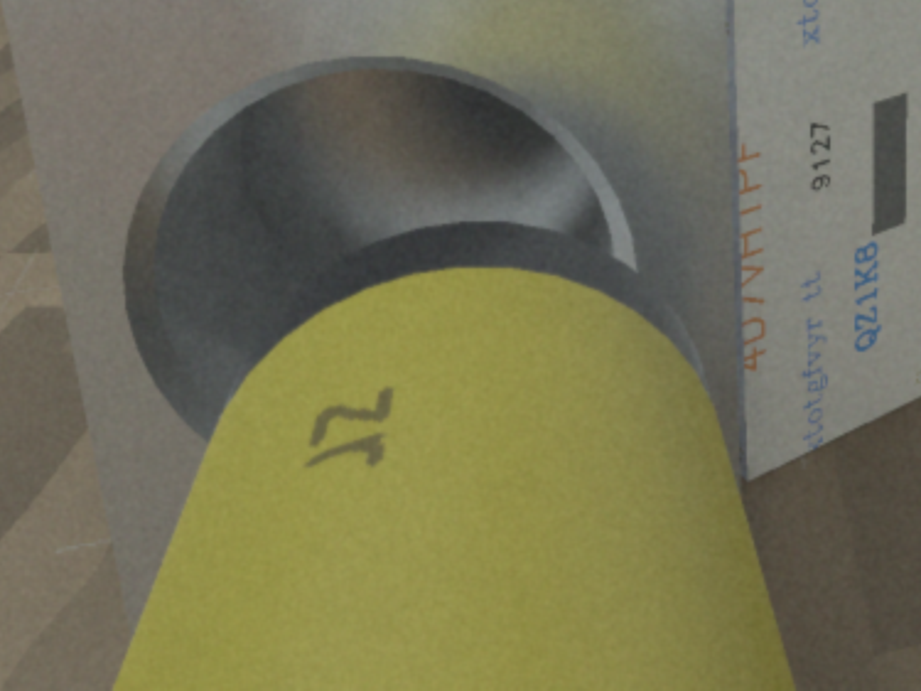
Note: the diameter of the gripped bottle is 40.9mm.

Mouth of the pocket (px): [385, 292]
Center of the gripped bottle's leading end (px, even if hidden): [474, 430]
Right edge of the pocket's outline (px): [609, 334]
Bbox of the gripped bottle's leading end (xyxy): [252, 233, 683, 614]
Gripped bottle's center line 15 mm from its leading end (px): [469, 551]
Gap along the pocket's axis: 10.5 mm
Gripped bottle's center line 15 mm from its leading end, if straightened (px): [453, 562]
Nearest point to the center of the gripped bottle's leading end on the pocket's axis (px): [363, 360]
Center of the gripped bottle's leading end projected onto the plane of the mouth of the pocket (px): [486, 357]
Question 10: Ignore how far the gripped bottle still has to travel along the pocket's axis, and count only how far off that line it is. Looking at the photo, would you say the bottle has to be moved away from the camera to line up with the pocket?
No
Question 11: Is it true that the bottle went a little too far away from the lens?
Yes
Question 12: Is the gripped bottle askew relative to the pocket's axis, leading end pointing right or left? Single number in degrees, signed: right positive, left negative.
-4
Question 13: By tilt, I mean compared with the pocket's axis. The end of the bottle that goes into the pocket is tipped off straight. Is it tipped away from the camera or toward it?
away
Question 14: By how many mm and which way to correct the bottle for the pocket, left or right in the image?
10.5 mm left
